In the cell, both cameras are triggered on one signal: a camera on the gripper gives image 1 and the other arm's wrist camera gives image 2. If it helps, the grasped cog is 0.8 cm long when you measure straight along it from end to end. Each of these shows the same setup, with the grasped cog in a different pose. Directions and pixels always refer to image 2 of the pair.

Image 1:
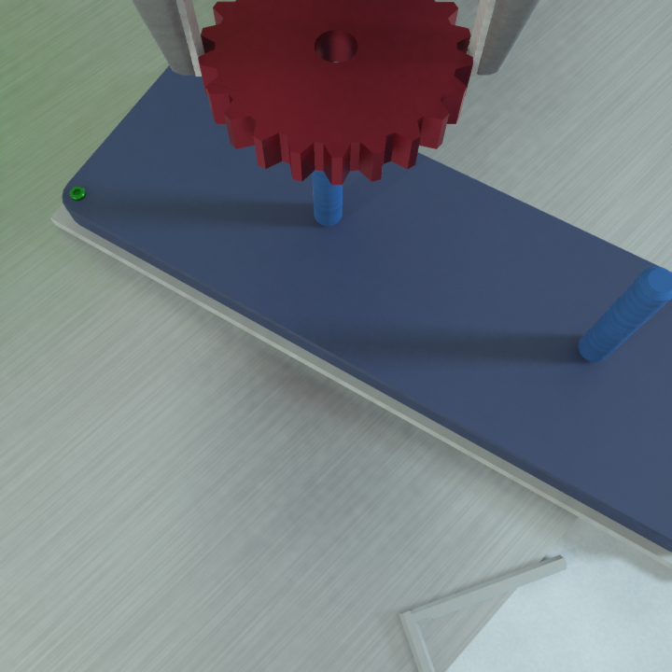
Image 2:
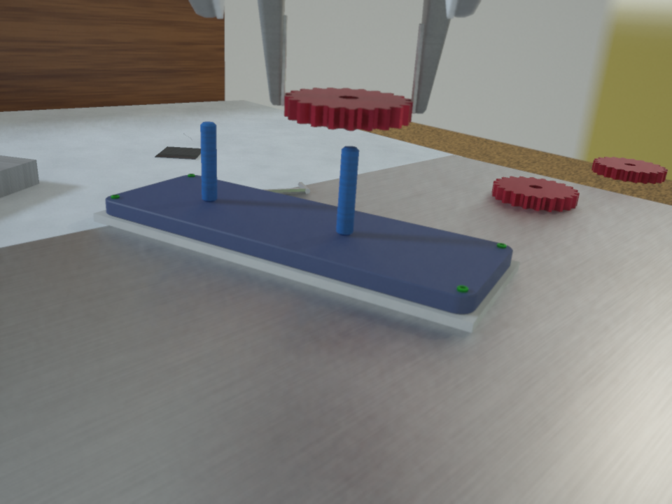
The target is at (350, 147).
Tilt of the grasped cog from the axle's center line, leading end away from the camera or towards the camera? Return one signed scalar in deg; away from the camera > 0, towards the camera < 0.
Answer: 2
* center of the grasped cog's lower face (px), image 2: (347, 117)
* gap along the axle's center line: 12.6 mm

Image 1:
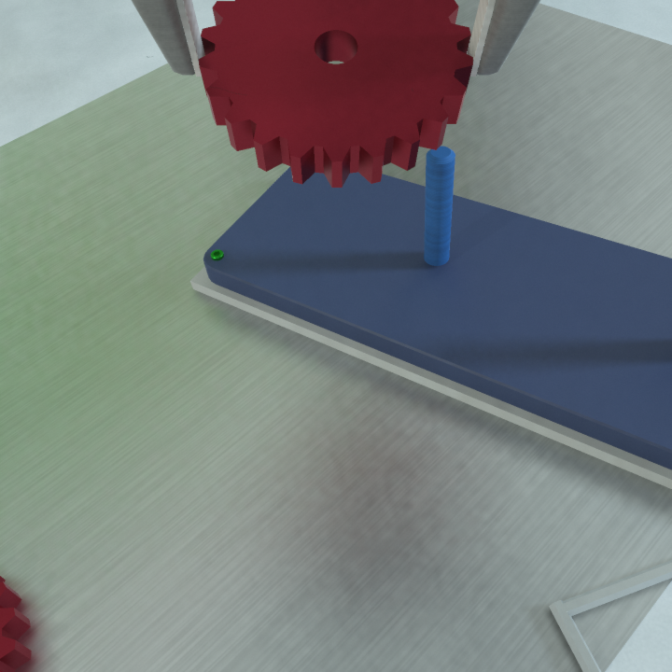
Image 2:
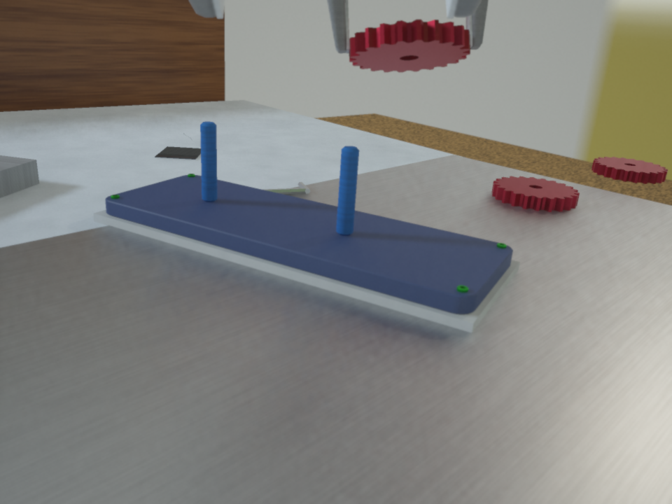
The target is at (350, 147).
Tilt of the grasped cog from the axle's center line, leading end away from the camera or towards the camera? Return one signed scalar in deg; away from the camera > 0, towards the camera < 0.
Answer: -18
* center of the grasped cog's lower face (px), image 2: (409, 58)
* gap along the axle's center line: 36.4 mm
